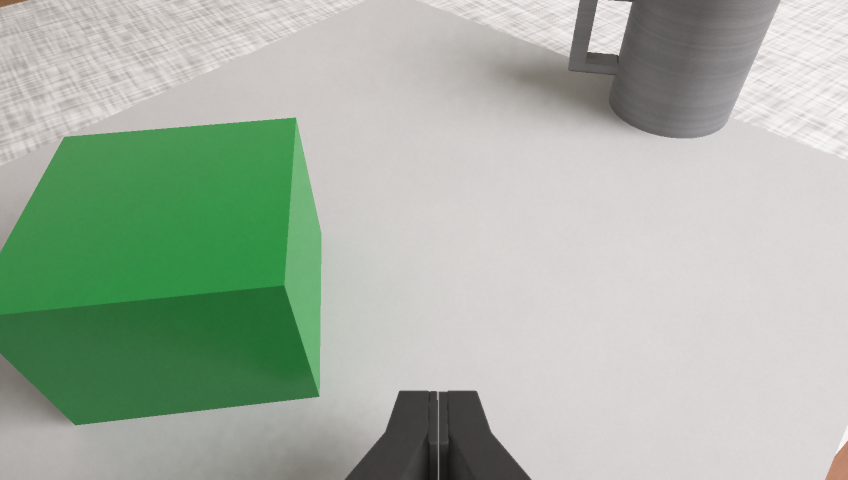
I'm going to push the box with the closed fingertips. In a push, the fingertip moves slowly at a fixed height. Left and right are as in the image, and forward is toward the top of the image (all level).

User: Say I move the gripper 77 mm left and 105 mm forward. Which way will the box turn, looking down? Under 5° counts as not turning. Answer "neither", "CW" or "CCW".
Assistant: CCW

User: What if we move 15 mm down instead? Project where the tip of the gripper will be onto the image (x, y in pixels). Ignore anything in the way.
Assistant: (439, 446)

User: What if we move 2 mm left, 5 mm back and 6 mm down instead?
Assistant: (433, 449)
